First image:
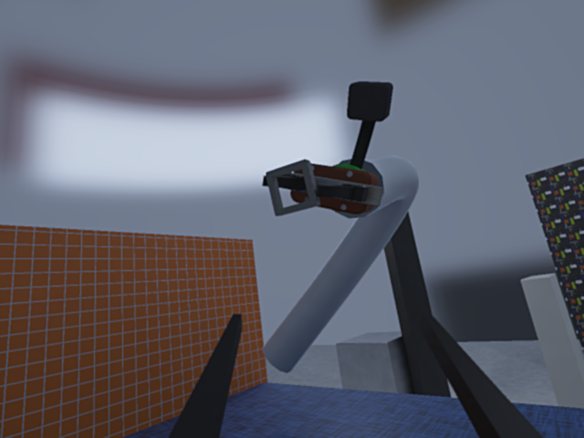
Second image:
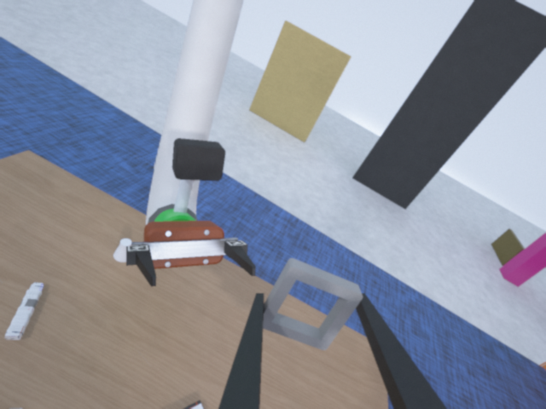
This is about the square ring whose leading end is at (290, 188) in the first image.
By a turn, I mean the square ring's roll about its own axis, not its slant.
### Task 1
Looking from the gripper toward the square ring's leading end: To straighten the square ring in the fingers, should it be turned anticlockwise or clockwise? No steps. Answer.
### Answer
Anticlockwise
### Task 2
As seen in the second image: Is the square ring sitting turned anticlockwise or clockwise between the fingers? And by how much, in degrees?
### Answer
Clockwise, 24.7 degrees
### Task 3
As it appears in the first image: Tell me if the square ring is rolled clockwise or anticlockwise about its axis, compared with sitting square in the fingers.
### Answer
Anticlockwise
